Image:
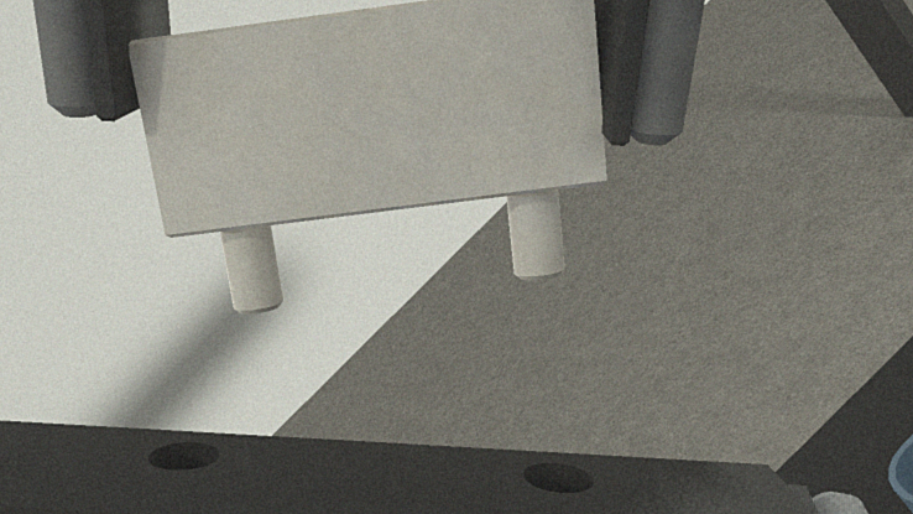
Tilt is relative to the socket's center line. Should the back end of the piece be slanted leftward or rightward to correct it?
It should be slanted rightward.
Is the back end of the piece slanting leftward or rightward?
It slants leftward.
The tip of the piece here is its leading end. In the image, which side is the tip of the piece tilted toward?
Right
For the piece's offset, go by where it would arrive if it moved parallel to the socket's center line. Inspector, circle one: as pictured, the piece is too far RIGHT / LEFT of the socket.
Right
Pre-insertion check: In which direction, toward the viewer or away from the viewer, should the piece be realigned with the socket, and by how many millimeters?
Toward the viewer, 25.7 mm
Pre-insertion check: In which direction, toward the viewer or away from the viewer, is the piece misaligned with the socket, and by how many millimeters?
Away from the viewer, 25.7 mm
